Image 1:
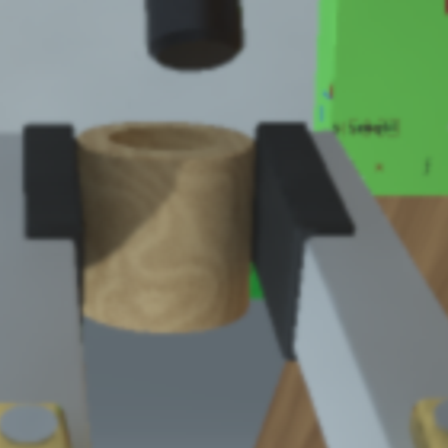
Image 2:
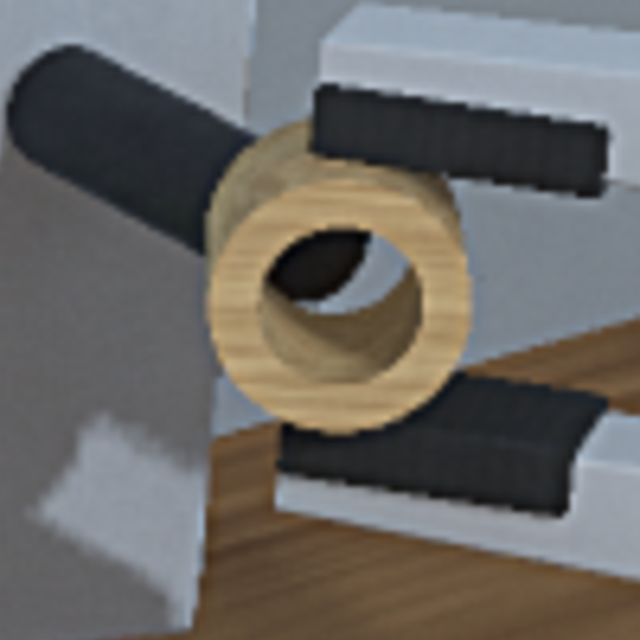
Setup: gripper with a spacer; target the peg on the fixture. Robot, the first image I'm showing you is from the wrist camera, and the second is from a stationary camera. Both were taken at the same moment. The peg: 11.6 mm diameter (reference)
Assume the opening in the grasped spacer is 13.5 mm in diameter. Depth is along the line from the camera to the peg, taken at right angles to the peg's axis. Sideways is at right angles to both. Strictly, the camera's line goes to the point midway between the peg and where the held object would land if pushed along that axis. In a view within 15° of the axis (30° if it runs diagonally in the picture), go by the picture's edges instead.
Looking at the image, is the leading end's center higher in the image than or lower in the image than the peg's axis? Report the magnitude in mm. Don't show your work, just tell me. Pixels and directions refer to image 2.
Higher, 1.1 mm
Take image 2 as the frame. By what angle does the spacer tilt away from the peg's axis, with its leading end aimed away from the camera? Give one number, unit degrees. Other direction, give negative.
29
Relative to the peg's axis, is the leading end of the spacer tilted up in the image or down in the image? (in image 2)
Up
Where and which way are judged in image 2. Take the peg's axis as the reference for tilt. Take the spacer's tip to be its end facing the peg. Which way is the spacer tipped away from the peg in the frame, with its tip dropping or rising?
rising
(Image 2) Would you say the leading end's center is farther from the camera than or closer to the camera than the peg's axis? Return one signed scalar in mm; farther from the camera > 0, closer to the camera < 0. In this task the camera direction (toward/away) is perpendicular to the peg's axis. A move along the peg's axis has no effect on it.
-5.7
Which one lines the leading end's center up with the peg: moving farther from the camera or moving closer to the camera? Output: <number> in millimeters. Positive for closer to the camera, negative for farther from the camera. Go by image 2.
-5.7
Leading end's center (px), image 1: (164, 138)
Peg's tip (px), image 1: (196, 56)
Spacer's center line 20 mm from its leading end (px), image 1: (160, 297)
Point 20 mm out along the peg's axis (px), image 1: (205, 220)
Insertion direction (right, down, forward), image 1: [-0.01, -0.95, 0.33]
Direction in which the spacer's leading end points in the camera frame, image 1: [0.00, -0.98, -0.21]
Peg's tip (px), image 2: (321, 244)
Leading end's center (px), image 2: (334, 236)
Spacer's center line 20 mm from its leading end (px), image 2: (340, 304)
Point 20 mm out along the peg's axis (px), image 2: (450, 312)
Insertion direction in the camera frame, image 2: [-0.64, -0.26, 0.73]
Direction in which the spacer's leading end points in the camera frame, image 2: [-0.15, -0.24, 0.96]
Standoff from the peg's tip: 8.5 mm
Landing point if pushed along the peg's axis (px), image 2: (279, 208)
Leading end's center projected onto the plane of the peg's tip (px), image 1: (161, 71)
